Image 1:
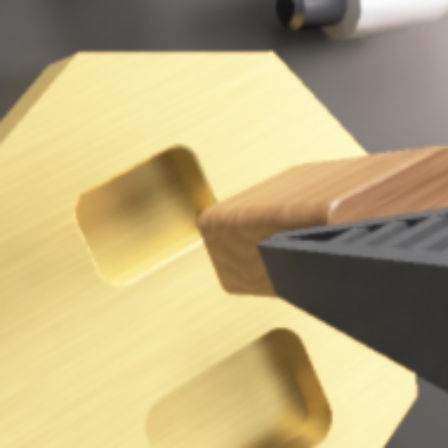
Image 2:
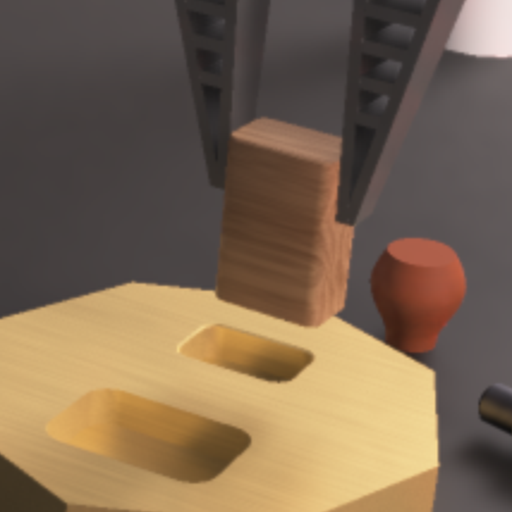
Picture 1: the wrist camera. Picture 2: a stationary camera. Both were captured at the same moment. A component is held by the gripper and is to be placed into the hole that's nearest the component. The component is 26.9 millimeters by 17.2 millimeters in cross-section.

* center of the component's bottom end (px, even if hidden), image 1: (265, 228)
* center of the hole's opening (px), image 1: (149, 214)
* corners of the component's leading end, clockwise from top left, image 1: (194, 216), (303, 162), (333, 239), (226, 297)
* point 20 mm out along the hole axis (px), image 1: (199, 211)
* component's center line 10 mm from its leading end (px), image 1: (296, 227)
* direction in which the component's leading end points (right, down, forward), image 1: [-0.37, 0.01, 0.93]
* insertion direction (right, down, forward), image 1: [-0.37, 0.01, 0.93]
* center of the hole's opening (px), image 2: (246, 352)
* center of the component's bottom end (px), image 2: (279, 301)
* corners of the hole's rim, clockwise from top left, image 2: (172, 351), (210, 321), (318, 353), (284, 385)
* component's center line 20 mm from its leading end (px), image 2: (287, 221)
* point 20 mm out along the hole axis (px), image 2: (253, 276)
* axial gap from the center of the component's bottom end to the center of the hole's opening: 0.0201 m
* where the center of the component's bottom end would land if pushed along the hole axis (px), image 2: (271, 379)
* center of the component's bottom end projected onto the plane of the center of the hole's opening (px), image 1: (210, 230)
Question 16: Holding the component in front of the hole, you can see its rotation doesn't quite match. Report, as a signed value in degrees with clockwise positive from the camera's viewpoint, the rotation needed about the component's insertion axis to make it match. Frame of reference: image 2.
-2.3 degrees
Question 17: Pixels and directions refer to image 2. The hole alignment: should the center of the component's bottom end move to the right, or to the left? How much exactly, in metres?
0.0066 m left
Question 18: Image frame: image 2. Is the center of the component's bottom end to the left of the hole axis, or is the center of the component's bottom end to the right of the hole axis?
right
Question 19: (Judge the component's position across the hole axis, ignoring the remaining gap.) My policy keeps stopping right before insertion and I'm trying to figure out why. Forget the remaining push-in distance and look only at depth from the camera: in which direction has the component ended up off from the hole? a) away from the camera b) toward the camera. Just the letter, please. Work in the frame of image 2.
b
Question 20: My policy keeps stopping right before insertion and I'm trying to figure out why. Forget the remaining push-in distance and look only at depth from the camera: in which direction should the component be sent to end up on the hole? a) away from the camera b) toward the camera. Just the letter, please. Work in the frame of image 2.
a
